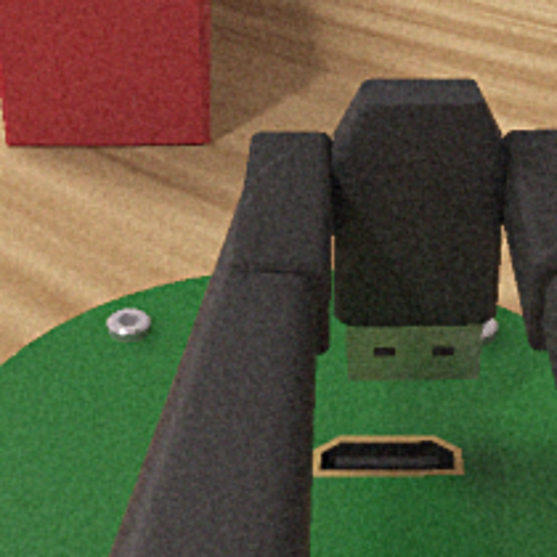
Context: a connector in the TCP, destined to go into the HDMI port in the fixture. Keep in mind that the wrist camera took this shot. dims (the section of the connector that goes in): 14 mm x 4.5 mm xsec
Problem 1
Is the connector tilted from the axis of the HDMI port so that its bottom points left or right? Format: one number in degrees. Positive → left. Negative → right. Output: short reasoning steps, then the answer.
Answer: Bottom at [412, 369]
30 mm back along its center line: [419, 129]
If it were straight, that would be at [419, 129]
The difference has a component of 0.0 px right
At about 10.36 px/mm, that's 0.0 / 10.36 = 0.0 mm
Its top leans asin(0.0 / 30) = 0° that way
=> 0
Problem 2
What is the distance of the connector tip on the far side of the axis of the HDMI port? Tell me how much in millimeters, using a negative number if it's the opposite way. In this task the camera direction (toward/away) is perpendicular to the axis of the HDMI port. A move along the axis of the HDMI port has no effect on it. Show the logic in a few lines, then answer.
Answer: Bottom at [412, 369], HDMI port at [387, 456]
Gap along the axis ≈ 8.3 mm
Pushed straight in, it lands at [410, 424]
Its miss has a component of 32.2 px away from the camera
Scale that way ≈ 5.93 px/mm
Offset = 32.2 / 5.93 = 5.4 mm
=> +5.4
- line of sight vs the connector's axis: 51 deg
